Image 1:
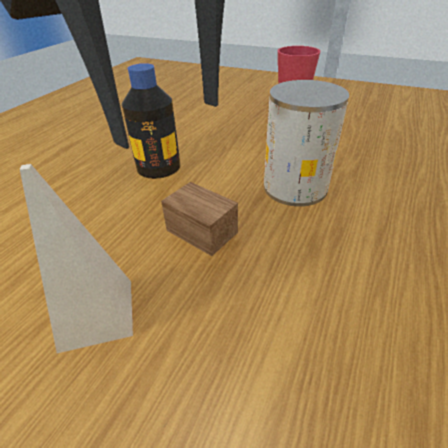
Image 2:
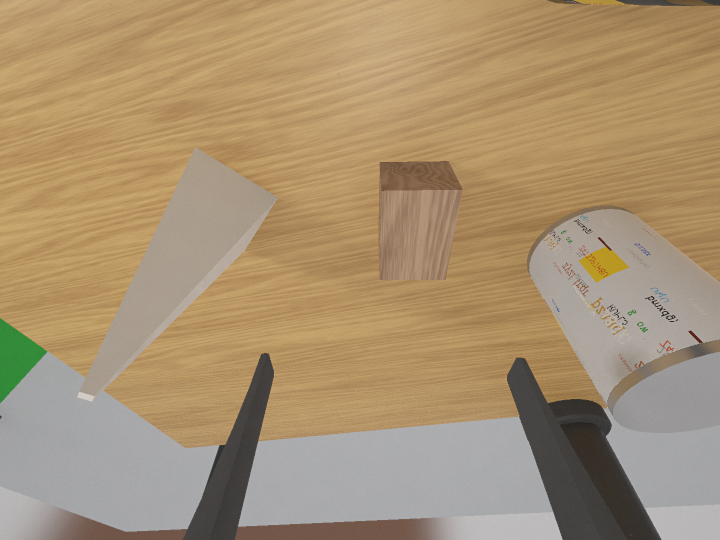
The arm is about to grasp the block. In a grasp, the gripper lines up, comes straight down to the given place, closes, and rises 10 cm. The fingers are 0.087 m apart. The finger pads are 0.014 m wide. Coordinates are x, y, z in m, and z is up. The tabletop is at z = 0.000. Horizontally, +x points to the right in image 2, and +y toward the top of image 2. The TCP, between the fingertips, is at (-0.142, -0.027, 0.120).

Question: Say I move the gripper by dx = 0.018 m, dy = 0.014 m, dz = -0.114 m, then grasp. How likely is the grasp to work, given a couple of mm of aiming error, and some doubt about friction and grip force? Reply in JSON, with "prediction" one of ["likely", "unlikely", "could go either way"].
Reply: {"prediction": "likely"}

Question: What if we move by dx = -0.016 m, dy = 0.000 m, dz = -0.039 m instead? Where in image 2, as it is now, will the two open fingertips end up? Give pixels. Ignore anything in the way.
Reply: (257, 288) and (447, 291)

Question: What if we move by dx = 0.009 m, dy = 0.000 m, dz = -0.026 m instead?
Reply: (307, 311) and (513, 314)

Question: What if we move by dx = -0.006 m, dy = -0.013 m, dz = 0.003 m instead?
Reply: (259, 389) and (487, 394)

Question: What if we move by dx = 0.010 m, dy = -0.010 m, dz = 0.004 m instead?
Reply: (301, 388) and (535, 392)

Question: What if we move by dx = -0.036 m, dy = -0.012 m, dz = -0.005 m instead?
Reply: (191, 368) and (408, 372)

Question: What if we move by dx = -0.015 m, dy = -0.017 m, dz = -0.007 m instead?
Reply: (247, 371) and (458, 375)

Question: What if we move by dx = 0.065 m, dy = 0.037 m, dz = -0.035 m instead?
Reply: (450, 227) and (687, 229)

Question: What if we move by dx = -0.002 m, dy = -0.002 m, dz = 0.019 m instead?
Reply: (252, 417) and (523, 422)
